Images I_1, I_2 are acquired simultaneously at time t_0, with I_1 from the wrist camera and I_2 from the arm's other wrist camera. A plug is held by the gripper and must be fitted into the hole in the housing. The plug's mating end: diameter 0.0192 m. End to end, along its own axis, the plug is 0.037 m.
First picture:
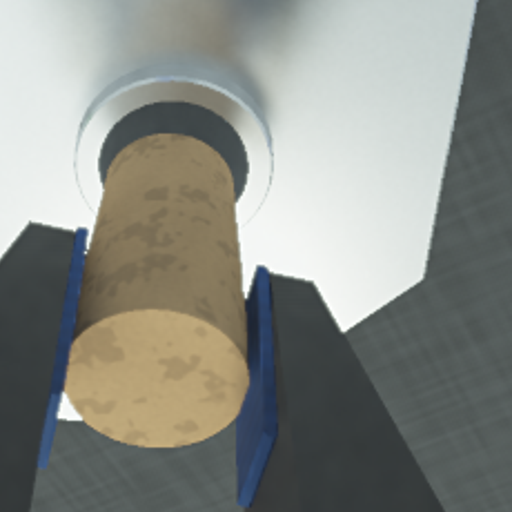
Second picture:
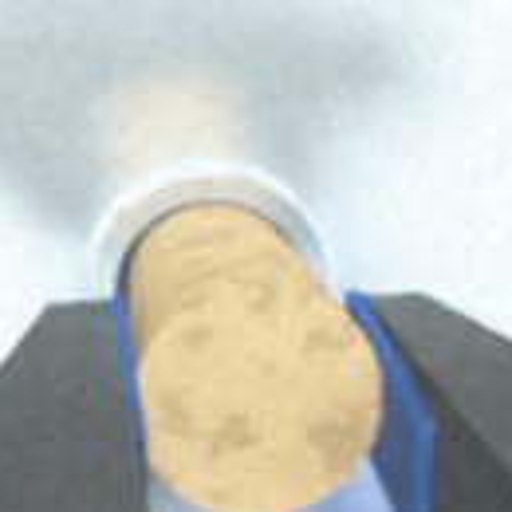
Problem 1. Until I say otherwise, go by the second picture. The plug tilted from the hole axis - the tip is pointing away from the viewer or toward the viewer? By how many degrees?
away, 3 deg
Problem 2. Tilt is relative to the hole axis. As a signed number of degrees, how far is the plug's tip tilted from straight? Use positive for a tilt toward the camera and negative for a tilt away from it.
-3°
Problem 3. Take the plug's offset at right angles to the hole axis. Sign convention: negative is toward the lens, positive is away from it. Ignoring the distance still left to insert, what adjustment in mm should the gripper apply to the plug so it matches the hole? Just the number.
1.6
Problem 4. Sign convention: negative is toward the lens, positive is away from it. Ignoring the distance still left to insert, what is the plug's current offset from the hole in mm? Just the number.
-1.6
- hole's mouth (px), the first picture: (173, 169)
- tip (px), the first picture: (169, 188)
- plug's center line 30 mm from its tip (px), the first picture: (158, 338)
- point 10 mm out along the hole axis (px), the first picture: (170, 210)
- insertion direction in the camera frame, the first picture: [0.03, -0.62, 0.79]
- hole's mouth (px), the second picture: (208, 292)
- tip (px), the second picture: (211, 283)
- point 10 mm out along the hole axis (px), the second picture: (219, 323)
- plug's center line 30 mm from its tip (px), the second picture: (246, 375)
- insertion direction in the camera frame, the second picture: [0.04, -0.33, 0.94]
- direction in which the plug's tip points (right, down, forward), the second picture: [0.04, -0.28, 0.96]
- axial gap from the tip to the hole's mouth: 2.2 mm
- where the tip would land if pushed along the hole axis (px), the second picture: (209, 277)
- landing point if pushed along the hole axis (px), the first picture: (170, 179)
